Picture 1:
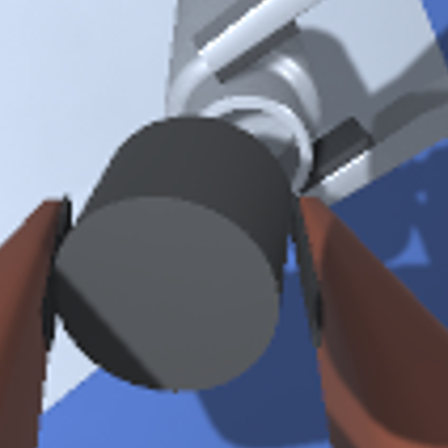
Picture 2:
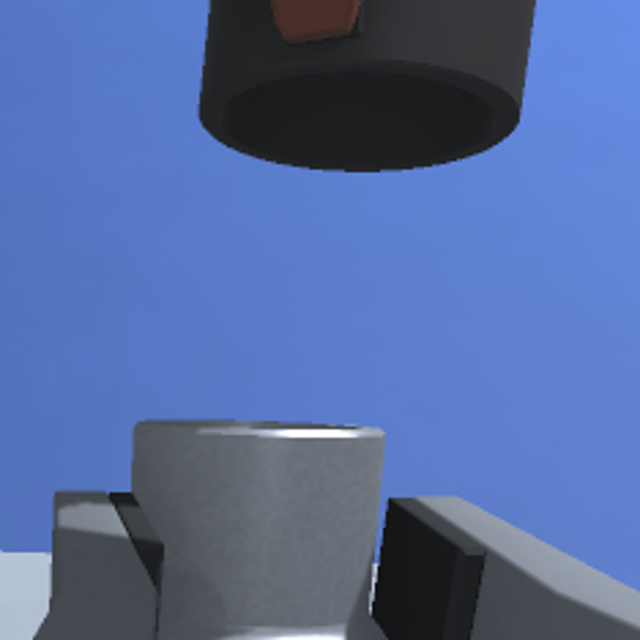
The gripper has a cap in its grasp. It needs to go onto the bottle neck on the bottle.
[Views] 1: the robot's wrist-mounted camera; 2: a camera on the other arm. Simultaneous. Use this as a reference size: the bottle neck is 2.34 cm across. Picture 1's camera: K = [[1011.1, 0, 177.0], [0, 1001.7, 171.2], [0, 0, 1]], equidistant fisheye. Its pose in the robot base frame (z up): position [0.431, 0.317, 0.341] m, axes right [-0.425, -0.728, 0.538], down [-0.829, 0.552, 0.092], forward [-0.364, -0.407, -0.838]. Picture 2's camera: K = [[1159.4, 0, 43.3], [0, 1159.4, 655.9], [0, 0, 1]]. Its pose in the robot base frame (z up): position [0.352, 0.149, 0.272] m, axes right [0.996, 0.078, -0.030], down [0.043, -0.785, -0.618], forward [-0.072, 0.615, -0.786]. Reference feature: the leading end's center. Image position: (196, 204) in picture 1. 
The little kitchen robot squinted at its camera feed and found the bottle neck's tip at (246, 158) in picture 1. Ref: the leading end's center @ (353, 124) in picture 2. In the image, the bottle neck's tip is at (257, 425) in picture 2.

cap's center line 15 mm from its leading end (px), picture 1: (180, 252)
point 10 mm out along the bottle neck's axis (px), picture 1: (248, 182)
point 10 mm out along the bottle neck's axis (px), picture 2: (265, 314)
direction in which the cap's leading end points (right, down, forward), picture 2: [-0.09, 0.99, 0.12]
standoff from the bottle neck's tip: 27.5 mm
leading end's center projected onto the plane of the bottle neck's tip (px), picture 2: (329, 424)
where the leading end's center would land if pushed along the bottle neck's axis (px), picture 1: (198, 134)
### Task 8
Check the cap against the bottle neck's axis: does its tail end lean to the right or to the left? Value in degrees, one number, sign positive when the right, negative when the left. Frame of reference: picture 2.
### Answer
+3
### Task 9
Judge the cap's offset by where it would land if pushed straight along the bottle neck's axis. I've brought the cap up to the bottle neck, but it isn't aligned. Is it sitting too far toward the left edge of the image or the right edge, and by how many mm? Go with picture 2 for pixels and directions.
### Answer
The right edge, 6.8 mm
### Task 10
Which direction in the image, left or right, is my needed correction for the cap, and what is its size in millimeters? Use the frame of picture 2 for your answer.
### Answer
Left, 6.8 mm
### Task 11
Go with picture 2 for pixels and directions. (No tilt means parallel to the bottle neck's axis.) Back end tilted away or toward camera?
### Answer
away
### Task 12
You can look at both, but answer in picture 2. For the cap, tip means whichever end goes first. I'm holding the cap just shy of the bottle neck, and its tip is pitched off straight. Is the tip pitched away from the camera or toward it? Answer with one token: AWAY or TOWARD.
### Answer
TOWARD
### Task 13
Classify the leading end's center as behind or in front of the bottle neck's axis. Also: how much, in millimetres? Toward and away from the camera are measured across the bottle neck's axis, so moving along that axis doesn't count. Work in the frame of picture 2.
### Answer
behind, 6.6 mm
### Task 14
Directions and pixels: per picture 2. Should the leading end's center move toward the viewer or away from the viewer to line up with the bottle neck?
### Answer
toward
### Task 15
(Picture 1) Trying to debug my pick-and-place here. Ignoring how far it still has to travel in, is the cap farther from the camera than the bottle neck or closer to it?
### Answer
Closer
